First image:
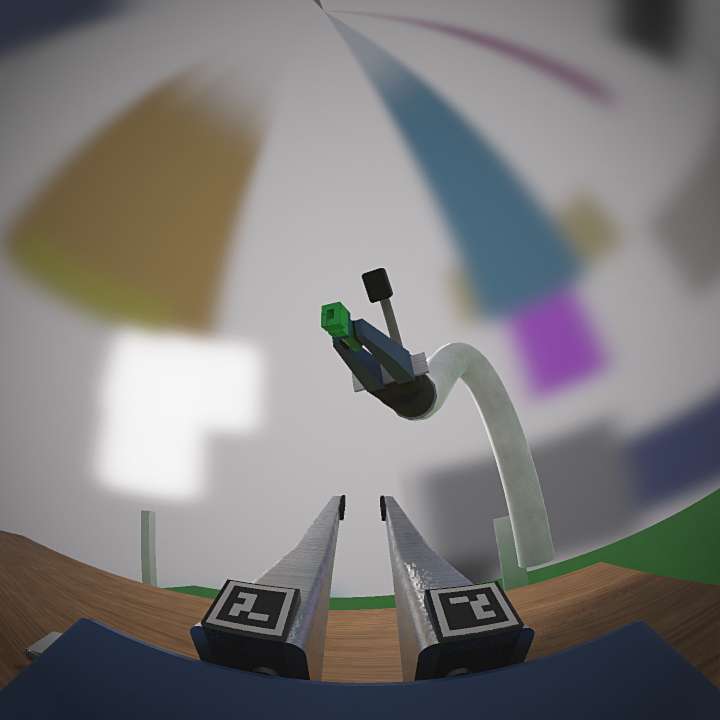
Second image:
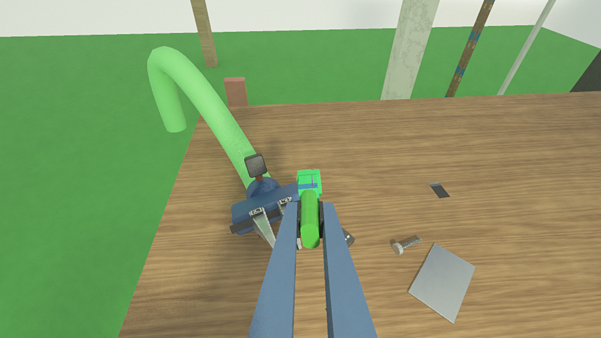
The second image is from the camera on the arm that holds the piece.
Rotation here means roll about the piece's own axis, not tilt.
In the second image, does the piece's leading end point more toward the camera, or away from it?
away
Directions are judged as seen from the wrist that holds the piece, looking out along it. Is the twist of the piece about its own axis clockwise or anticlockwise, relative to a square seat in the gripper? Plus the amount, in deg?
8 deg anticlockwise
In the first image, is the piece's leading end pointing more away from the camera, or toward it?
toward
